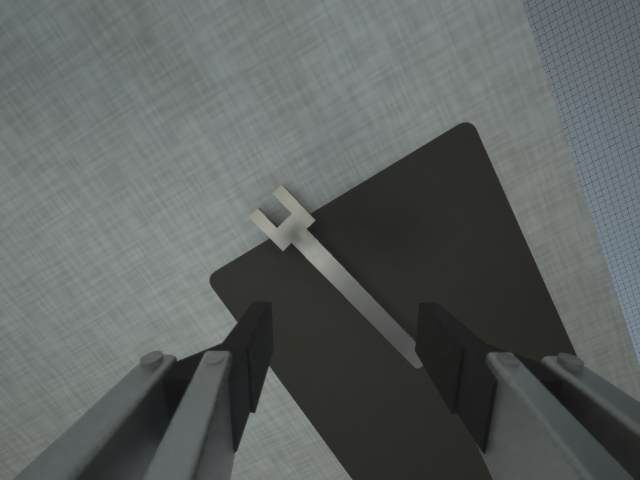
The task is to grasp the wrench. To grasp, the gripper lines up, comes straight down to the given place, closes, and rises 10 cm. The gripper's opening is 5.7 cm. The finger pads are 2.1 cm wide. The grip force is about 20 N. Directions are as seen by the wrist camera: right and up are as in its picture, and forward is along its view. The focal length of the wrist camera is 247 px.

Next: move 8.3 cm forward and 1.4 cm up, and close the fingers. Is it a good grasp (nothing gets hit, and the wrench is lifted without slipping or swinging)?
Yes
